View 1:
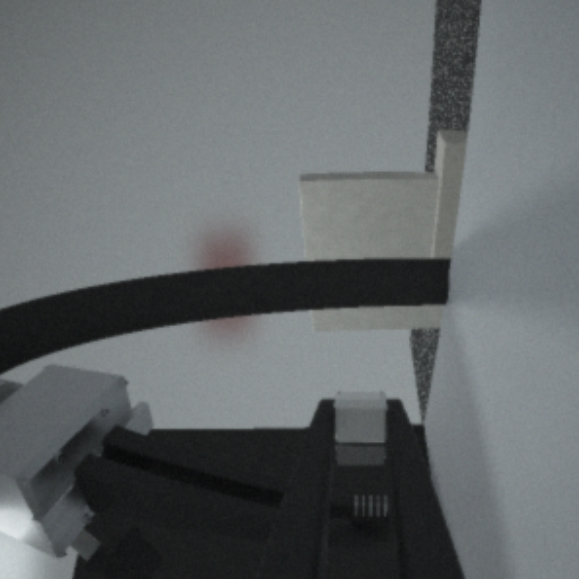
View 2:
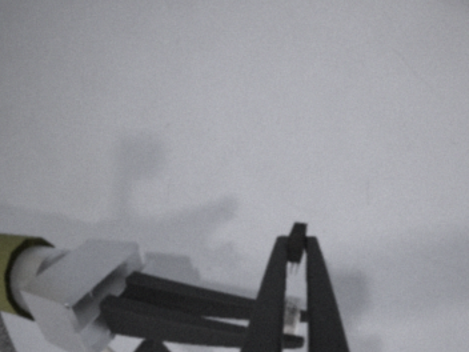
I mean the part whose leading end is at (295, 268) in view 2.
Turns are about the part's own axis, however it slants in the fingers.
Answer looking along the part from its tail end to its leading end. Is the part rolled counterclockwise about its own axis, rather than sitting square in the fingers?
No

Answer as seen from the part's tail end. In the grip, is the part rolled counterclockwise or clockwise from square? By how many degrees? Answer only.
Clockwise, 10°

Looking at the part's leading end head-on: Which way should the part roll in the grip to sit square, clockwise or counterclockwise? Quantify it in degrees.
Clockwise, 10°
